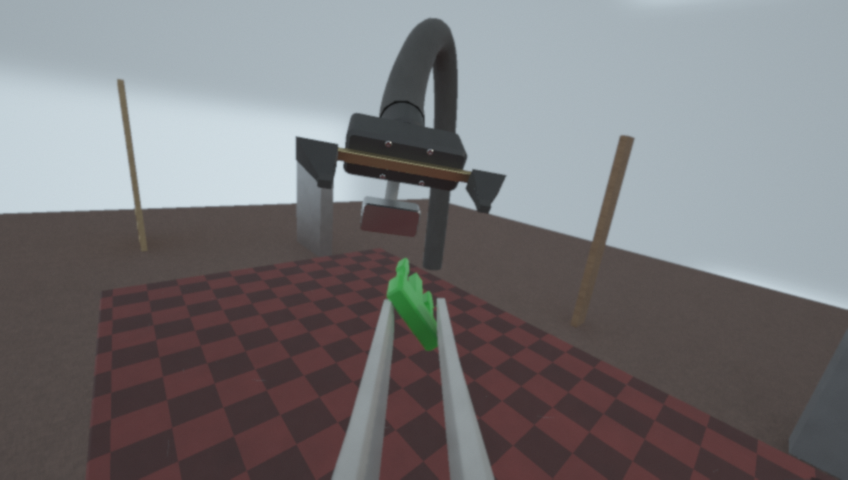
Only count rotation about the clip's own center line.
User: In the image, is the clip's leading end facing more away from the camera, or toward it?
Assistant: away
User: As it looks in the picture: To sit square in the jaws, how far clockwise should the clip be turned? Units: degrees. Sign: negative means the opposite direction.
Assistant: 31
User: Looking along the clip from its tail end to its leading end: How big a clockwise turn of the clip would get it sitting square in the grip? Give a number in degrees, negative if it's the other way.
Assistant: 31
